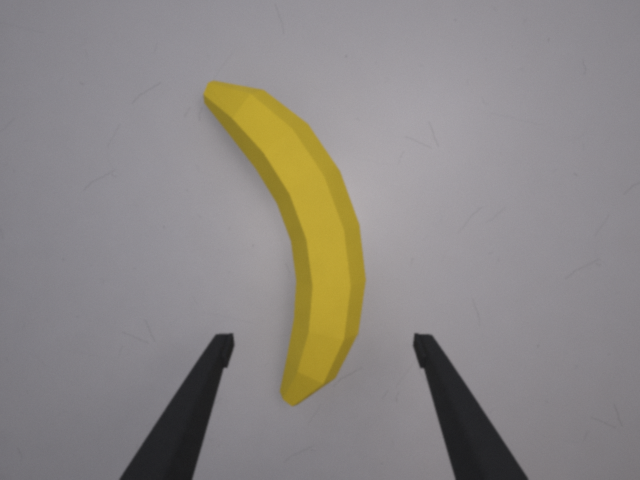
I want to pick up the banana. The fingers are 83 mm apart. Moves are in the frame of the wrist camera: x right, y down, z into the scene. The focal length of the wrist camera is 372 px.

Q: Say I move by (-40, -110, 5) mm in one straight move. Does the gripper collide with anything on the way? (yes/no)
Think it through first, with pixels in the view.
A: Path of the gripper's tip: (323, 338) to (240, 106)
Height above the table: 36 mm to 22 mm
Nothing is in the way.
Answer: no
